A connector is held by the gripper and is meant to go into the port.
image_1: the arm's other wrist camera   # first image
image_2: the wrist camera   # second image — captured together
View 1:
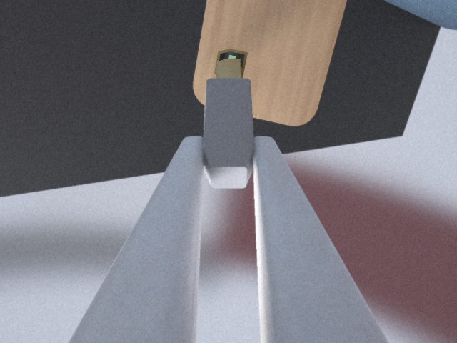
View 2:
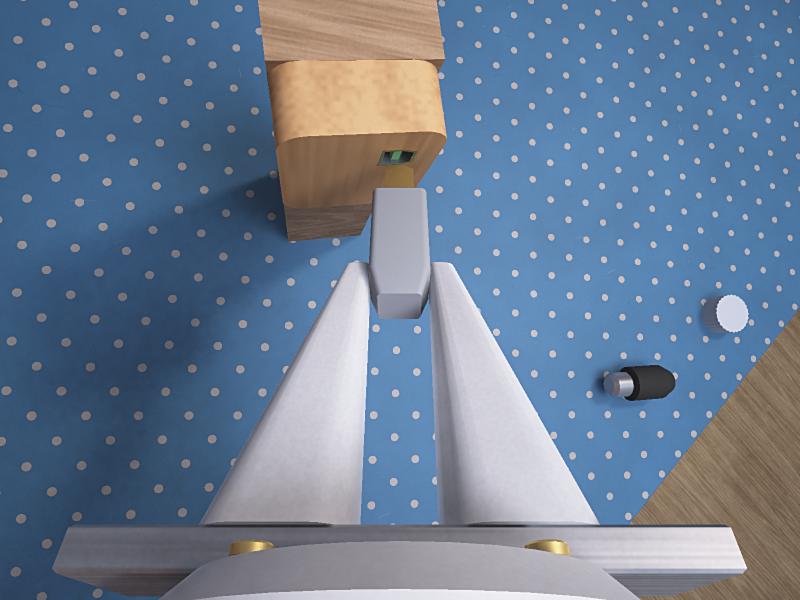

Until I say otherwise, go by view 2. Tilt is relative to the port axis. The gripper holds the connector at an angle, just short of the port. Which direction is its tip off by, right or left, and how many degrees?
Right, 5 degrees
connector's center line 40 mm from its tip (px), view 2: [399, 291]
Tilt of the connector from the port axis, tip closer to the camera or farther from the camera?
farther
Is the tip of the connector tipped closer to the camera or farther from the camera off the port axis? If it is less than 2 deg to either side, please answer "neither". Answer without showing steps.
farther
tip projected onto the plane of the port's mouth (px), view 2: [396, 156]
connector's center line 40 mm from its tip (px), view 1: [228, 165]
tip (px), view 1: [228, 68]
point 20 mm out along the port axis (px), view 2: [406, 229]
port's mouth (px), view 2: [397, 157]
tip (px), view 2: [399, 176]
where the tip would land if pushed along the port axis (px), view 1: [230, 67]
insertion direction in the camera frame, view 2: [-0.13, -0.99, 0.08]
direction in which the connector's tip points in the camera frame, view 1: [0.00, -0.79, 0.62]
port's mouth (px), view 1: [230, 65]
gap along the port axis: 5.6 mm
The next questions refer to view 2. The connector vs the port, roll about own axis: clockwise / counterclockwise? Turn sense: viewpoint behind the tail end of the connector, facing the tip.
counterclockwise
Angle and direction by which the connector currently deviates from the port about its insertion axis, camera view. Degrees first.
9° counterclockwise
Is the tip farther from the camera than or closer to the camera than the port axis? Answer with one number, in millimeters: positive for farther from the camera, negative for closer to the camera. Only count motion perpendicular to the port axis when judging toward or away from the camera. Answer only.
-0.6
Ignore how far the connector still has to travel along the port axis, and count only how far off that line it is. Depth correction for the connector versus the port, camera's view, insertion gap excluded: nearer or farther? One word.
farther
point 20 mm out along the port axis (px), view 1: [221, 70]
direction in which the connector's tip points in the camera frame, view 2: [0.00, -0.79, 0.62]
